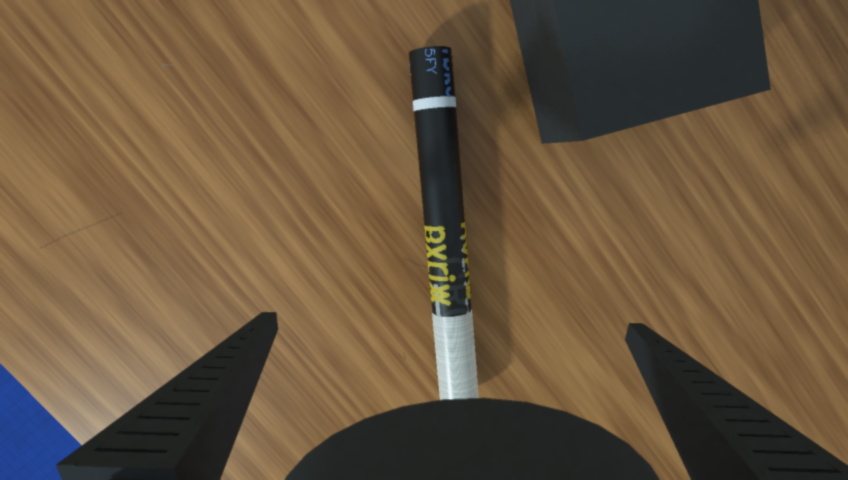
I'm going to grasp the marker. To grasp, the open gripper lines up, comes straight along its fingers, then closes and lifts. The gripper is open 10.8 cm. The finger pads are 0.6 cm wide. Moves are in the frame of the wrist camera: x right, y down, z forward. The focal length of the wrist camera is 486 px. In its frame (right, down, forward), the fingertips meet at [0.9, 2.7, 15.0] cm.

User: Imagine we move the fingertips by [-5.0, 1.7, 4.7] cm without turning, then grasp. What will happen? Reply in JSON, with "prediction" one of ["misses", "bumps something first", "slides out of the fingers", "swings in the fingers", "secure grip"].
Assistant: {"prediction": "bumps something first"}

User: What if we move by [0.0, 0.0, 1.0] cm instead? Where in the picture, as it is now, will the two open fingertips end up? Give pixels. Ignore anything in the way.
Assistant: [286, 316] and [614, 326]

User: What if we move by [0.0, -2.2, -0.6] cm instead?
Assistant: [271, 251] and [635, 262]

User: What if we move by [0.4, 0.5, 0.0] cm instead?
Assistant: [290, 337] and [639, 348]

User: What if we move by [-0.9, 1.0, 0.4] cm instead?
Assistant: [253, 349] and [593, 360]

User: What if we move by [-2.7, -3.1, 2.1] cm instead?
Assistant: [217, 223] and [524, 233]

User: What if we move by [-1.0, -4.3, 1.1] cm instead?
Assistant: [256, 185] and [581, 195]
